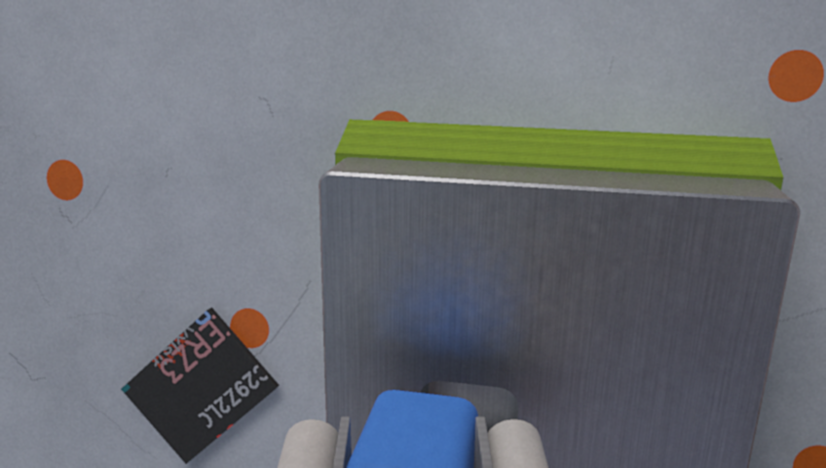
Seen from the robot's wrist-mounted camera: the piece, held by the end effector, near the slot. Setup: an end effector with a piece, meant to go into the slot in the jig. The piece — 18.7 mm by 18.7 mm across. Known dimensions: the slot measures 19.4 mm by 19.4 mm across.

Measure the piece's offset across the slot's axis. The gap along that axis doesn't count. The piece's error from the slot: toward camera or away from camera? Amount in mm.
Toward camera, 3.5 mm.
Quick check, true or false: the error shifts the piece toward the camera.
True
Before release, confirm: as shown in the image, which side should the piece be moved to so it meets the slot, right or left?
Right
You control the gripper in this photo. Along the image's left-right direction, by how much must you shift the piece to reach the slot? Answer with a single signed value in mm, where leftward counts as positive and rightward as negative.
-7.1 mm
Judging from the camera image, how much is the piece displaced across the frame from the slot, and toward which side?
7.1 mm toward the left
